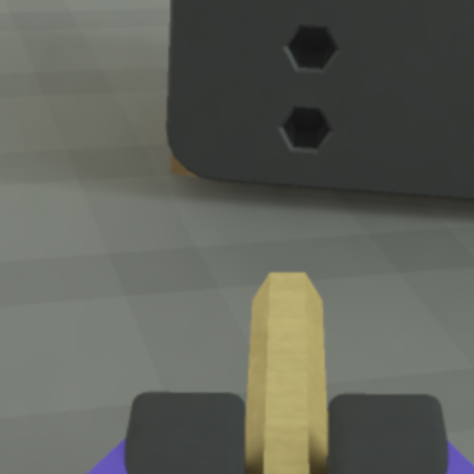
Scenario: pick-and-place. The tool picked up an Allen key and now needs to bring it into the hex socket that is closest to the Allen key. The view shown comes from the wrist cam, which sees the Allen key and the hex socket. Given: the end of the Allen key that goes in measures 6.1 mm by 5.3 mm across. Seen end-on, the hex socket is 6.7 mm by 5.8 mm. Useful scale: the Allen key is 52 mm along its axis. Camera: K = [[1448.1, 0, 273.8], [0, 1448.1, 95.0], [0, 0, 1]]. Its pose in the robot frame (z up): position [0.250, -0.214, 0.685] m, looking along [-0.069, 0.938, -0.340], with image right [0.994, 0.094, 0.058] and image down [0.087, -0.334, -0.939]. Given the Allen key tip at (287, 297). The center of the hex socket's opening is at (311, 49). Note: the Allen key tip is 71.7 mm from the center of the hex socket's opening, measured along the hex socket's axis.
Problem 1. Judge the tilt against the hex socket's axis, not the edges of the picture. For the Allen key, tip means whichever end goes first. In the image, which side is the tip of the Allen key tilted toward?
Left
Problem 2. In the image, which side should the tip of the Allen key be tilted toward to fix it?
Right
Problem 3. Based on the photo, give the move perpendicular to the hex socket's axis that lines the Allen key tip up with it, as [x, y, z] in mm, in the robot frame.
[0.0, 0.0, -0.1]
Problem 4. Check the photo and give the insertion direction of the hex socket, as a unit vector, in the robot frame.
[-0.04, 1.00, 0.00]
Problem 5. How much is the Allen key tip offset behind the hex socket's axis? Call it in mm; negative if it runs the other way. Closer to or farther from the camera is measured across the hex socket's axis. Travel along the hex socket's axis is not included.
-0.1
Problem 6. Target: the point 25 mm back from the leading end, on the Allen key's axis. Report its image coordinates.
(286, 460)
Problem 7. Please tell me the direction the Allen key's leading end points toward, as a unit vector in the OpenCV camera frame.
[0.01, -0.34, 0.94]
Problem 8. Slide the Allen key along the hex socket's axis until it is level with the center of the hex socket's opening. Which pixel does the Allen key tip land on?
(311, 48)
